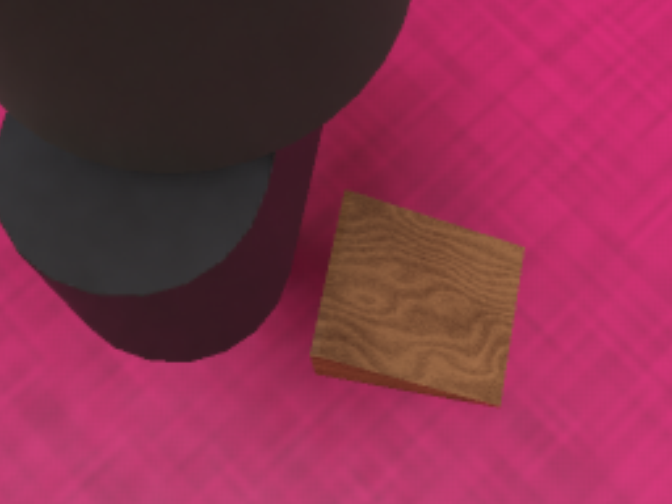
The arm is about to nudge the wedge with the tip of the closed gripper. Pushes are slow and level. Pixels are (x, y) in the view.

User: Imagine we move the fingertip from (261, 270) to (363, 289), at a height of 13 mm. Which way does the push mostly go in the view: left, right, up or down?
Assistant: right

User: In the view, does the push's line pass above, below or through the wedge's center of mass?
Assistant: Through it

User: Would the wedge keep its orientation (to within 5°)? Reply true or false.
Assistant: true
